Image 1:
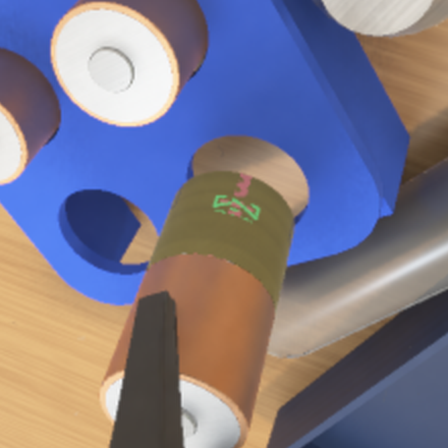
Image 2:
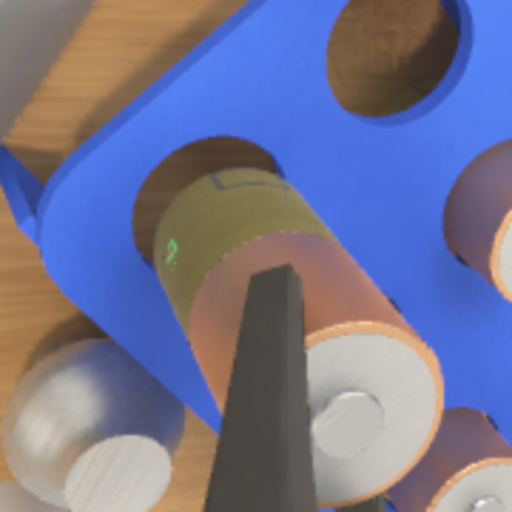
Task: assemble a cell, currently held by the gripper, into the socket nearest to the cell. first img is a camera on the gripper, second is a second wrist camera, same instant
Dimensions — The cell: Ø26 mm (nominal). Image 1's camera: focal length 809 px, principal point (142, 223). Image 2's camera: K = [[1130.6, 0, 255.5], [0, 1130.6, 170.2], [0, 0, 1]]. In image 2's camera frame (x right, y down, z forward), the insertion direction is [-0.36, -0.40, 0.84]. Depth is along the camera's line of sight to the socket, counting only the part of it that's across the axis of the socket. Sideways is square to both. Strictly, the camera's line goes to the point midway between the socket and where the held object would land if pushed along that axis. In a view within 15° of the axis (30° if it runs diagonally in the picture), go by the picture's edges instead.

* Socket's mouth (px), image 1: (246, 188)
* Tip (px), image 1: (232, 217)
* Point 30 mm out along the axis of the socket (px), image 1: (204, 279)
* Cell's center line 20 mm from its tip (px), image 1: (211, 287)
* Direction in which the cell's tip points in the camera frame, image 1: [0.28, -0.68, 0.68]
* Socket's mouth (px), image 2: (212, 212)
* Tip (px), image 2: (233, 243)
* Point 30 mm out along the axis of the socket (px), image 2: (279, 303)
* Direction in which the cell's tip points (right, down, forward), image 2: [-0.28, -0.36, 0.89]
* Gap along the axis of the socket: 11 mm
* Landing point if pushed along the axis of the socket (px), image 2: (211, 213)
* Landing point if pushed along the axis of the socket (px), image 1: (246, 187)
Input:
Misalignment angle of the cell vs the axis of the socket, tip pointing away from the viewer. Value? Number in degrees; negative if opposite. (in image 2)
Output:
5
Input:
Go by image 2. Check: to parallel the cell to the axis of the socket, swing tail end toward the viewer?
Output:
No
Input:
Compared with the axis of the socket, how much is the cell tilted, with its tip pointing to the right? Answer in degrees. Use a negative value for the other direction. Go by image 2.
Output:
2
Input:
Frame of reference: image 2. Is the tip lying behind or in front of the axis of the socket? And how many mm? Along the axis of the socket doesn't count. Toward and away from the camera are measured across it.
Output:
0 mm
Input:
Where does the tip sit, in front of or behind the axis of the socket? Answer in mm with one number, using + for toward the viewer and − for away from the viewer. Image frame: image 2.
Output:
0
